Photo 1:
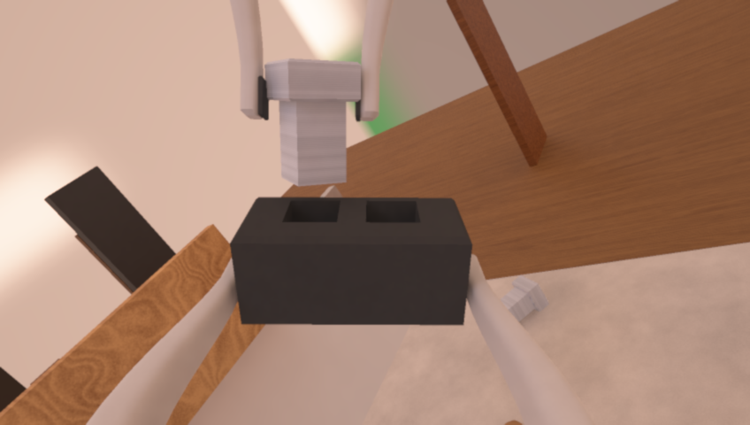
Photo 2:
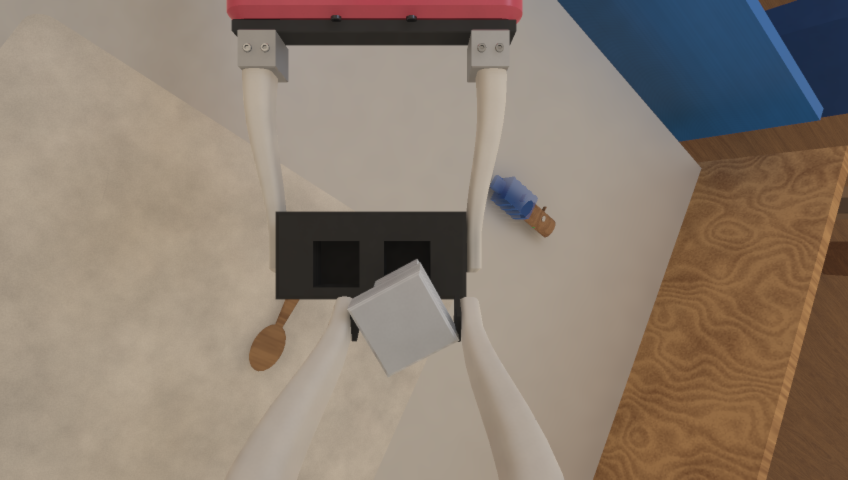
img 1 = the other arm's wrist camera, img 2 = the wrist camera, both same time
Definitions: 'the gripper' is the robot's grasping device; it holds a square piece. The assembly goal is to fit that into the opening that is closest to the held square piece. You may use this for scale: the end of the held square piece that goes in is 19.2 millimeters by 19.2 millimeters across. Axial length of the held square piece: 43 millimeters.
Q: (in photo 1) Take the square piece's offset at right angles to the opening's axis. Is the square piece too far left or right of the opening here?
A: right

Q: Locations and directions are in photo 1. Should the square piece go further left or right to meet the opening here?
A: left

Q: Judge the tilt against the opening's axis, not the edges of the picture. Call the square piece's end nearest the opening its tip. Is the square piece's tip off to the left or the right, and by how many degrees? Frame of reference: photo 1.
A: The left, 2°

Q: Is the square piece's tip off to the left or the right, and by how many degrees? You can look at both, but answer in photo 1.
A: The left, 2°

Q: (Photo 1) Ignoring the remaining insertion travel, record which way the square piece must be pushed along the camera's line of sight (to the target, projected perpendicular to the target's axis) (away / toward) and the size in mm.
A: Toward, 10 mm

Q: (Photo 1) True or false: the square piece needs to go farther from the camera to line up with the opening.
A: False

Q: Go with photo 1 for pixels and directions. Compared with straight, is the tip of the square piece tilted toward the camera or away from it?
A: The tip is tilted 10° toward the camera.

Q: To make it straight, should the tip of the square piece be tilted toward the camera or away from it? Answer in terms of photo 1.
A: The tip should be tilted 10° away from the camera.
